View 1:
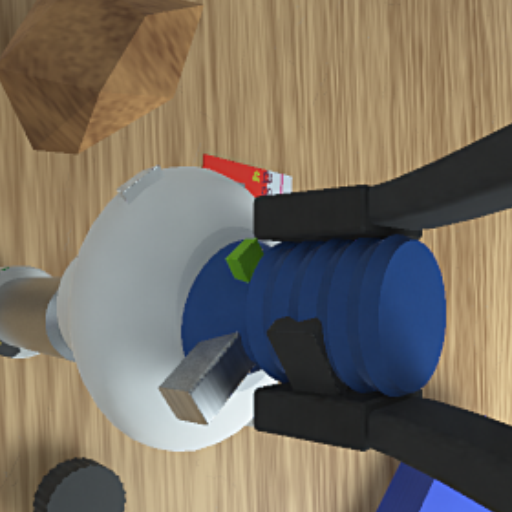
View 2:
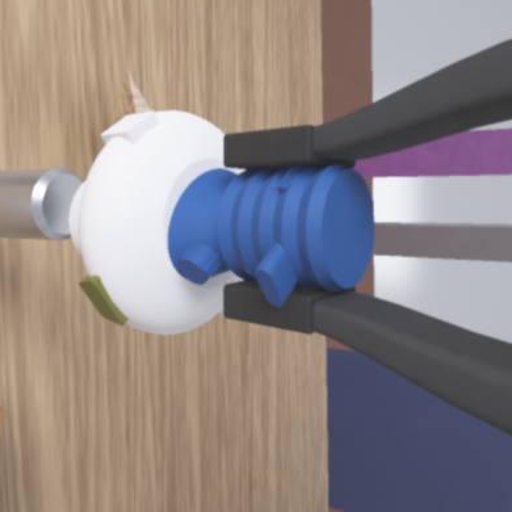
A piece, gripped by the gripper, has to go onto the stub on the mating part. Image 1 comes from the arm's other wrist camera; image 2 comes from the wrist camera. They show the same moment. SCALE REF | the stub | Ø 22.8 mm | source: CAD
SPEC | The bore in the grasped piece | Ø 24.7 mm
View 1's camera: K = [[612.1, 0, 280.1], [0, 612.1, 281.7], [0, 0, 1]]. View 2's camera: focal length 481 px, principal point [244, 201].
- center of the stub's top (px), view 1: [92, 320]
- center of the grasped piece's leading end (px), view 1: [112, 304]
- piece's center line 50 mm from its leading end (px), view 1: [278, 310]
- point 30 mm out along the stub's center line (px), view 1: [147, 326]
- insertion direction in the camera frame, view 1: [-0.64, 0.00, 0.77]
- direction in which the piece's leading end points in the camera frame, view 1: [-0.79, 0.00, 0.62]
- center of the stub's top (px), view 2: [66, 204]
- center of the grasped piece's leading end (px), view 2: [113, 219]
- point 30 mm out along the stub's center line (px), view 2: [144, 204]
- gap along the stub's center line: 16.6 mm
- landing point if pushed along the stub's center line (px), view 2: [72, 218]
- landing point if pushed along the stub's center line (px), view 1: [84, 302]
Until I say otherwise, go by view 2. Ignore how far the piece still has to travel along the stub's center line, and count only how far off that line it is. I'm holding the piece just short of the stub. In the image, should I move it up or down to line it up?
up
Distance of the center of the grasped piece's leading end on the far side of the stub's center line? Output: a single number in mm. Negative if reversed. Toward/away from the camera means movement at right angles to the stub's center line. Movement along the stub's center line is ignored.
2.3
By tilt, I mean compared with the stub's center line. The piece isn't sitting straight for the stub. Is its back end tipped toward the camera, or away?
Toward
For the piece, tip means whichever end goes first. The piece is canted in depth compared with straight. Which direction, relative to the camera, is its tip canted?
Away from the camera
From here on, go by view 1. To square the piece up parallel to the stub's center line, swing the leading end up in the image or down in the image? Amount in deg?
up, 1°
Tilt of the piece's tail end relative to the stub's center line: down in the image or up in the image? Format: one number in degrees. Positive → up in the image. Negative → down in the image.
1
